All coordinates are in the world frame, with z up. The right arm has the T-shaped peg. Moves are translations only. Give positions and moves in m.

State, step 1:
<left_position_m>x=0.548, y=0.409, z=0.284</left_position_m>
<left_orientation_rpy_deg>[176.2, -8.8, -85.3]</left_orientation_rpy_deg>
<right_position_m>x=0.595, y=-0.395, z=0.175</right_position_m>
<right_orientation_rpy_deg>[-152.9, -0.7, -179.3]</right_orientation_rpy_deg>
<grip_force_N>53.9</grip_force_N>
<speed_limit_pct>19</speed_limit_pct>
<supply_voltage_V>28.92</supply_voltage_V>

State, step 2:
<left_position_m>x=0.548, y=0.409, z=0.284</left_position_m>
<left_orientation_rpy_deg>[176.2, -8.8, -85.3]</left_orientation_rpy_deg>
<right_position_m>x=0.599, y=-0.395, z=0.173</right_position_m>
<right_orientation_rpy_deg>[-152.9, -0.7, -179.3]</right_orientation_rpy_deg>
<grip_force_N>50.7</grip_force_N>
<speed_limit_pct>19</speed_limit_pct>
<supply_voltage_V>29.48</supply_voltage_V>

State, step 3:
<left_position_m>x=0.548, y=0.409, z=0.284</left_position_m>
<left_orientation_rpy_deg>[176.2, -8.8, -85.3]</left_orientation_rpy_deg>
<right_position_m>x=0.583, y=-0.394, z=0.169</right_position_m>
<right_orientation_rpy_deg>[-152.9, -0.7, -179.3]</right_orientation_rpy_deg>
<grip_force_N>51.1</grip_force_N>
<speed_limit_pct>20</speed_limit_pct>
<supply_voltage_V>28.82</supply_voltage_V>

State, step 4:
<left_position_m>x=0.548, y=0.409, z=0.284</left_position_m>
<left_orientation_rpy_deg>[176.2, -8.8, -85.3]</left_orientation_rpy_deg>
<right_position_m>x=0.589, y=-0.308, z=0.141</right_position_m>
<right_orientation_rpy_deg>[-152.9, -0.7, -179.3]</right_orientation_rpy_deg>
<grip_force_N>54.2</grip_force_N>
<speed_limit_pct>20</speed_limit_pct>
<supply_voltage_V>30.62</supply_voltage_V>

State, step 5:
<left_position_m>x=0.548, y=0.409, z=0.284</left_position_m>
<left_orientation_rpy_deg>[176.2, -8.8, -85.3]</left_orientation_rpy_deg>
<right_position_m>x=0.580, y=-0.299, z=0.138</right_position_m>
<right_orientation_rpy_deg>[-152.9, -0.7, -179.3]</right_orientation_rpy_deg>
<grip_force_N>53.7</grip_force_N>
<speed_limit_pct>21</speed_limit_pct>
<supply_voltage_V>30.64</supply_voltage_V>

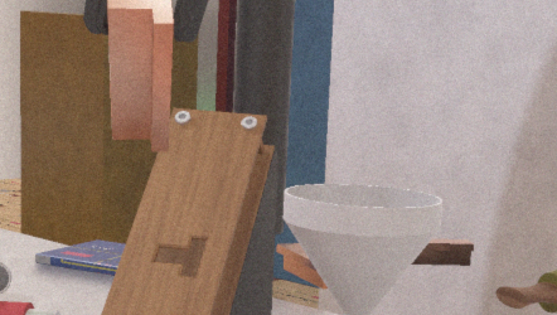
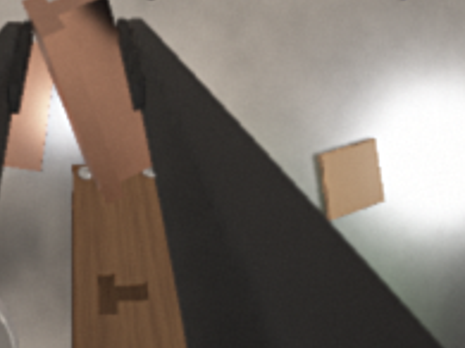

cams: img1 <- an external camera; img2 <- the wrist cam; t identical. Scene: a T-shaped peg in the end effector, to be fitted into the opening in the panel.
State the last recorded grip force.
53.7 N
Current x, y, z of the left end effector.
x=0.548, y=0.409, z=0.284
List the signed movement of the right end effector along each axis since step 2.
x=-0.019, y=0.096, z=-0.035
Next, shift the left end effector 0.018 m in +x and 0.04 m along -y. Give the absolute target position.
x=0.566, y=0.369, z=0.284
